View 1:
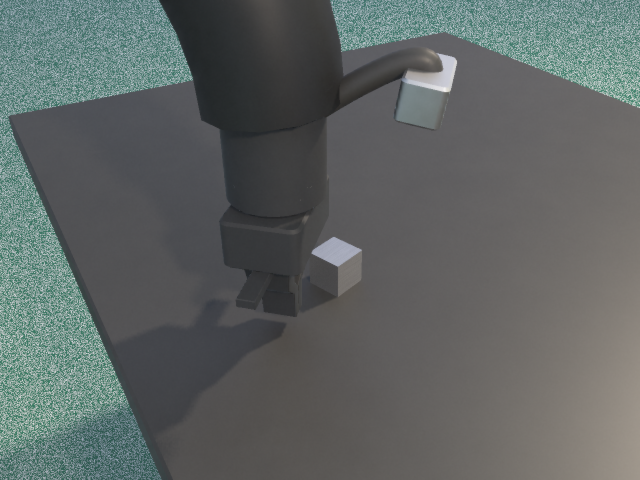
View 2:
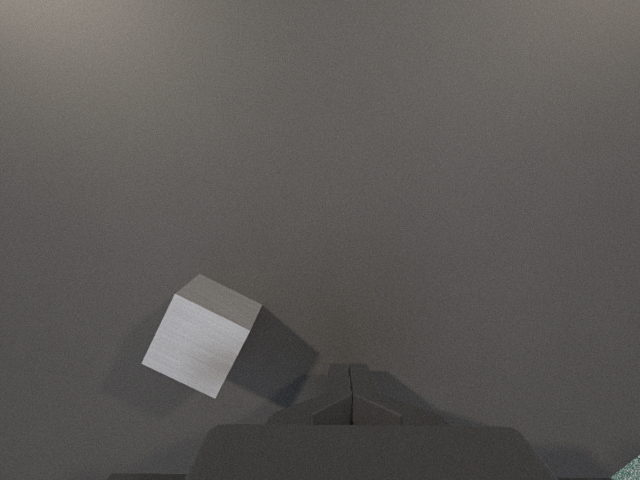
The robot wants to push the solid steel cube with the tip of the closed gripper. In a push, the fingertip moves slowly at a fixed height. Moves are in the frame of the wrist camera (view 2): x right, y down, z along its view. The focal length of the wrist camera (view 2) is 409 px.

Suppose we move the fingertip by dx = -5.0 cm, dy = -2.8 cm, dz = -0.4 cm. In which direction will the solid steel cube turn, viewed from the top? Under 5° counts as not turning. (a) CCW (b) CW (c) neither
a
